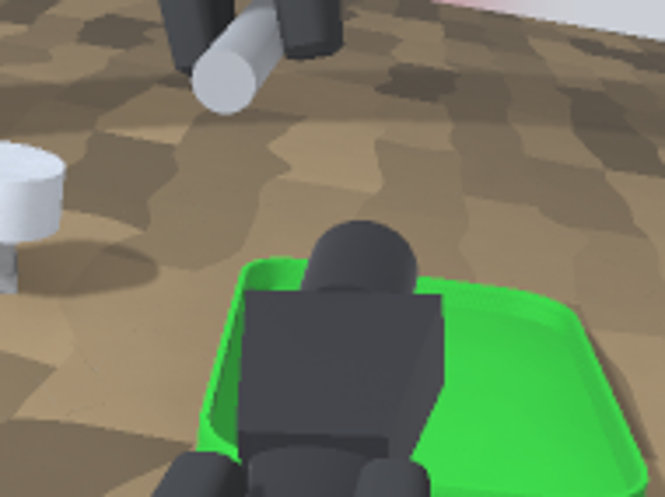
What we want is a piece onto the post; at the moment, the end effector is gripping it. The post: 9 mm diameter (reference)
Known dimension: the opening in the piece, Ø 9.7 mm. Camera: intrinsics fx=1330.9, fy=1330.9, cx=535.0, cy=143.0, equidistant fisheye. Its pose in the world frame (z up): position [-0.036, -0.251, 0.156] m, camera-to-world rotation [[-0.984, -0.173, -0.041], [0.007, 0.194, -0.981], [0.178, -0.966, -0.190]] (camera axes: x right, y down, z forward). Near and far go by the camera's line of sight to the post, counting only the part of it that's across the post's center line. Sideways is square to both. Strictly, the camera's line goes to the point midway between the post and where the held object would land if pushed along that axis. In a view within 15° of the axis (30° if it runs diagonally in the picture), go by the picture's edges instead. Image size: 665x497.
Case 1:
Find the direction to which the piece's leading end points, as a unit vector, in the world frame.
[0.02, -0.98, 0.19]
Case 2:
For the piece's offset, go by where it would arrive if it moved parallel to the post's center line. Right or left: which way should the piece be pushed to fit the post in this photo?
It should be pushed to the left.
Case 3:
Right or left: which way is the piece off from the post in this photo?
It's off to the right.
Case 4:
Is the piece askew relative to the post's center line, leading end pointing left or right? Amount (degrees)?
left, 1.9 degrees
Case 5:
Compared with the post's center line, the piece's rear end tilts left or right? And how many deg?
right, 1.9 degrees
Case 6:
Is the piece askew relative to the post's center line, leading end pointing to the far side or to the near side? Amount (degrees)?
near side, 1.3 degrees
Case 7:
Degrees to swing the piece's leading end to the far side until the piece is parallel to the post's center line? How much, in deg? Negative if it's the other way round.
1.3
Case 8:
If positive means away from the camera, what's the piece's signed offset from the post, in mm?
+14.2 mm
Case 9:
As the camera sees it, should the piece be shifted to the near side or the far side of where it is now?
the near side
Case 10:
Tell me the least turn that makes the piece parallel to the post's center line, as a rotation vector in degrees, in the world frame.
[2, 0, -1]
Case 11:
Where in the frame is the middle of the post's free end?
[223, 82]
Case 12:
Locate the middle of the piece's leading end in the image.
[363, 268]
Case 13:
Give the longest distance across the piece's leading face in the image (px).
109 px
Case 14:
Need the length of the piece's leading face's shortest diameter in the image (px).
95 px
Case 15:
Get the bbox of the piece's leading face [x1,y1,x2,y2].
[310, 219, 417, 315]
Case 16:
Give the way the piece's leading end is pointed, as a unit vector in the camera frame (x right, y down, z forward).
[0.00, -0.38, 0.93]
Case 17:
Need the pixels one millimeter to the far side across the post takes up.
6.9
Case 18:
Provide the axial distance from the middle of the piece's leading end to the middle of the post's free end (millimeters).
2.0 mm
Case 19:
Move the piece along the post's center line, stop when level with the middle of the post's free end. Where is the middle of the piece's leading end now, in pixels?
[365, 262]
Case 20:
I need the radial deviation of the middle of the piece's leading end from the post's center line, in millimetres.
32.0 mm
